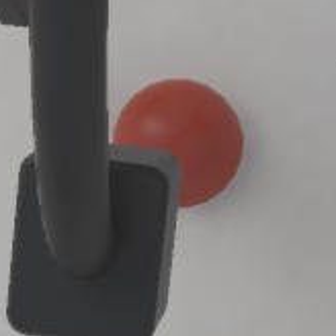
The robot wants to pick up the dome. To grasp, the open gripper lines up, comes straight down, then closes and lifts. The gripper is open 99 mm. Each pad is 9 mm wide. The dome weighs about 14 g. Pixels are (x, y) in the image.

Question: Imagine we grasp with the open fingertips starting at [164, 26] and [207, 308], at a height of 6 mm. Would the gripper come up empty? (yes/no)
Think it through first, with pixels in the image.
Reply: Way in: clear.
The fingers overlap it by 17 mm from their tips.
Width at the pads: 43 mm
Once gripped, the pads press on it about 20° from head-on.
Weight: about 14 g
Center of mass: [175, 138], 2 mm horizontally from the middle of where it's gripped
The pads can hold that.
Answer: no
